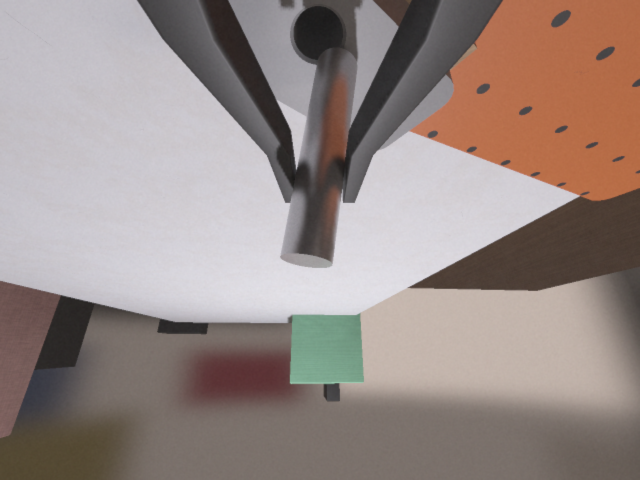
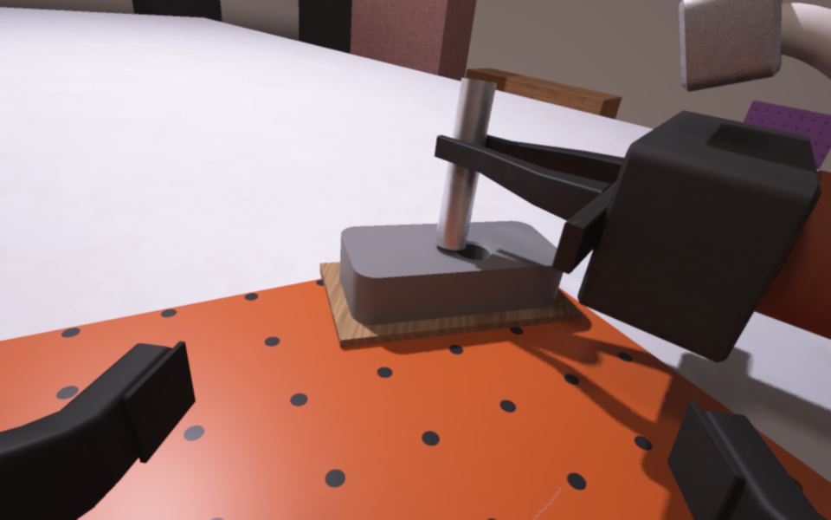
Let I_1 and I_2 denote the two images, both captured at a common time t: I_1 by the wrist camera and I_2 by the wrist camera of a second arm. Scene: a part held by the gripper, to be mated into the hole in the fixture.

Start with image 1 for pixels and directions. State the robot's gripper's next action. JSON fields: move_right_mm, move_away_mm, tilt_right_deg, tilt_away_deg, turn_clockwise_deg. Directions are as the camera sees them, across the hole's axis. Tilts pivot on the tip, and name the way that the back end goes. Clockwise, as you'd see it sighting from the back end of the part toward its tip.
{"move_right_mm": -6.7, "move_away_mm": -10.0, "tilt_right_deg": 8, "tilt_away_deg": -3, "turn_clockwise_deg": 0}
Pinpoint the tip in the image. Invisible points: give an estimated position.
(337, 67)
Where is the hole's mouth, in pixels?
(318, 37)
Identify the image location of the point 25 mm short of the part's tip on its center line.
(328, 119)
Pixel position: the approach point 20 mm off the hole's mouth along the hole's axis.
(318, 76)
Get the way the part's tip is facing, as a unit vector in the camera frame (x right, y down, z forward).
[0.14, -0.94, 0.31]
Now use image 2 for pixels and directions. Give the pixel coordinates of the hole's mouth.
(473, 250)
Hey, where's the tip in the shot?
(450, 244)
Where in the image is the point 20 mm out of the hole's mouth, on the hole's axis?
(480, 214)
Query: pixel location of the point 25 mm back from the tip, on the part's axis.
(458, 195)
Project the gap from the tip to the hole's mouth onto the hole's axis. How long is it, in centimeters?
0.21 cm
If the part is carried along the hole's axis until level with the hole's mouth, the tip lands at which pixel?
(449, 248)
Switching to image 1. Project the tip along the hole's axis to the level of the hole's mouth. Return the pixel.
(336, 64)
